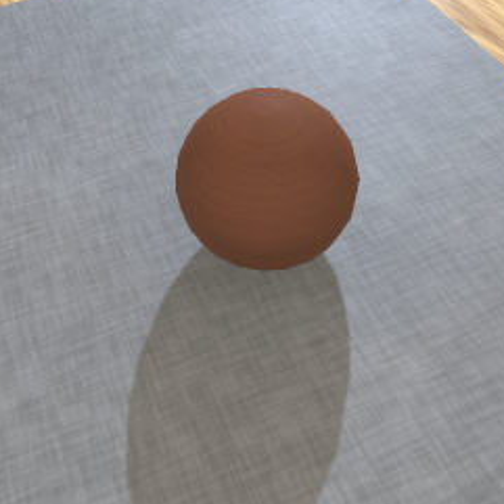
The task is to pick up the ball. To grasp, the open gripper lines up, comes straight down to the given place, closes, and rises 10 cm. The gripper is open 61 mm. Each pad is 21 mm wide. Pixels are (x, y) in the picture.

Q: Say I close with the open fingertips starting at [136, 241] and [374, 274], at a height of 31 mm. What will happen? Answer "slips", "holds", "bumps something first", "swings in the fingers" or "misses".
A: slips
